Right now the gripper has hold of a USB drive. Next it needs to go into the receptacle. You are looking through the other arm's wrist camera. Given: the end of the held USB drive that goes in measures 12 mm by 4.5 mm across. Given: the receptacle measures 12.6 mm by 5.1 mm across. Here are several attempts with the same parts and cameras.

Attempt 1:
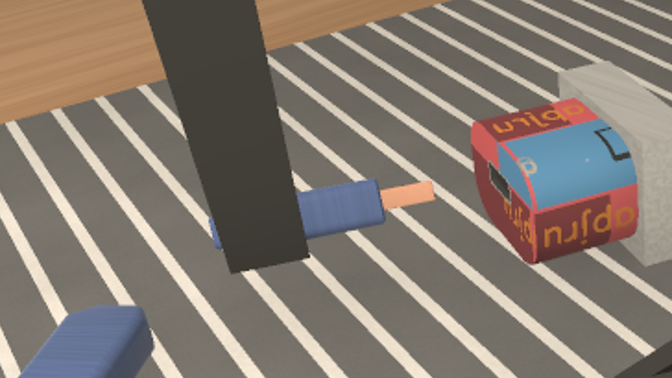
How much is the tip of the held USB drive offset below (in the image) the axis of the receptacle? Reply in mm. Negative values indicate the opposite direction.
-2
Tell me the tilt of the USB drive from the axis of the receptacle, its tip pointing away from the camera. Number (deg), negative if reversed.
-6
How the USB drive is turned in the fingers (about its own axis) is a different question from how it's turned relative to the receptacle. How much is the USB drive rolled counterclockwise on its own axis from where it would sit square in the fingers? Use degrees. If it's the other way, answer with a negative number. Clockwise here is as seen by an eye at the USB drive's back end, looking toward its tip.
27
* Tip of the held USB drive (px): (430,190)

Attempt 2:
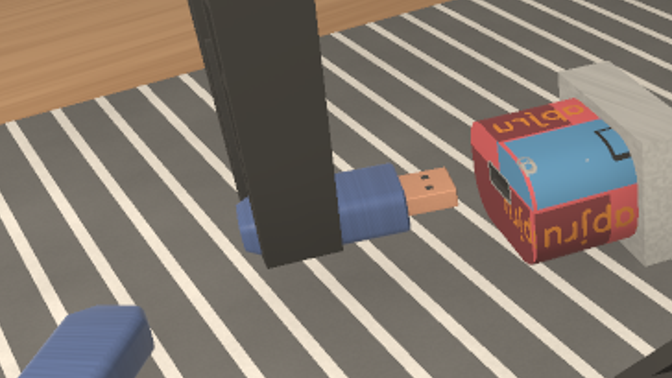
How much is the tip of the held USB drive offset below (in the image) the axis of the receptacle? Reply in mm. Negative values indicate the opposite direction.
-2
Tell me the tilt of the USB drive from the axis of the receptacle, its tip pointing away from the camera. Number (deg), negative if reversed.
-6
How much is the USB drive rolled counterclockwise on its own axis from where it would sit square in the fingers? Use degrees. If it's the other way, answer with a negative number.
0
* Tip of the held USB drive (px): (452,186)

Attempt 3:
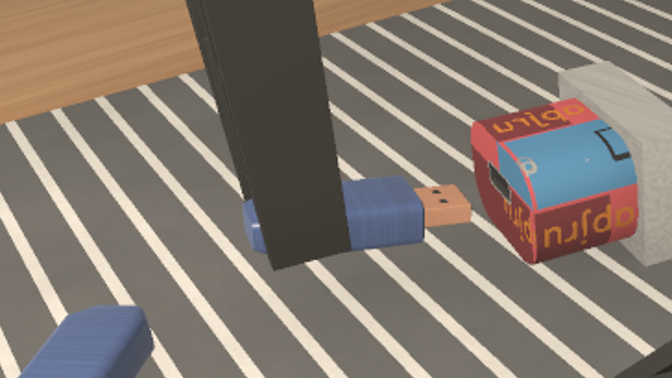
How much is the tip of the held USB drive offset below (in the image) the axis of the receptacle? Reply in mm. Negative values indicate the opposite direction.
2
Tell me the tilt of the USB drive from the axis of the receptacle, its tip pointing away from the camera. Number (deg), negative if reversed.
4
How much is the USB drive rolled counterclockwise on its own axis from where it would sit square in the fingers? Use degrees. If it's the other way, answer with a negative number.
0
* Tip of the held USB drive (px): (463,202)

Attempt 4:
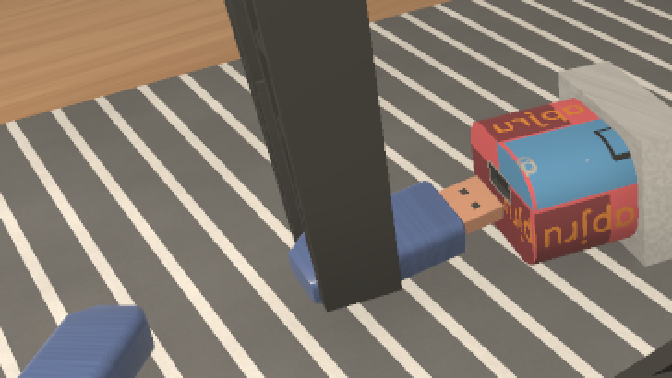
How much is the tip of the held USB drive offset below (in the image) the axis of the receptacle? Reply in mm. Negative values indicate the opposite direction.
3
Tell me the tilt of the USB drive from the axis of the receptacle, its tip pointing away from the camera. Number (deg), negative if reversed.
7
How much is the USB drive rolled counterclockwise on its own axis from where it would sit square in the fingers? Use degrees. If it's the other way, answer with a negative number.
-17
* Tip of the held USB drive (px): (490,196)
